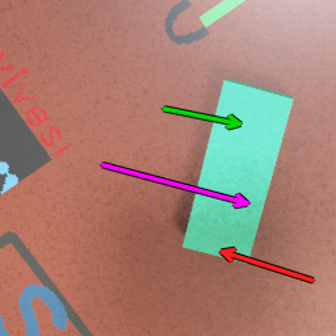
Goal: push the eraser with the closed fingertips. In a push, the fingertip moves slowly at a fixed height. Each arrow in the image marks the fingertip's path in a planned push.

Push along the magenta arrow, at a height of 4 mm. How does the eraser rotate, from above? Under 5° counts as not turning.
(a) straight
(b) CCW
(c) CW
b
